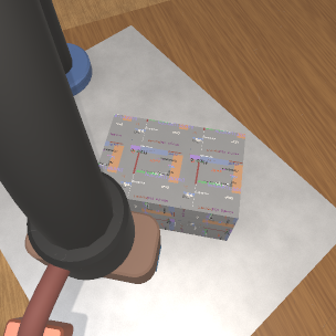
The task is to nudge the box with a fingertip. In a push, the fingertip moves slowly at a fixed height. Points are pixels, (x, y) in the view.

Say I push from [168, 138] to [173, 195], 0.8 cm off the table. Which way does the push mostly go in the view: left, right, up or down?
down

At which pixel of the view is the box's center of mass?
[171, 178]

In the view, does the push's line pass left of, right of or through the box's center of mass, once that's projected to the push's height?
Through it

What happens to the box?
It slides along with almost no turn.
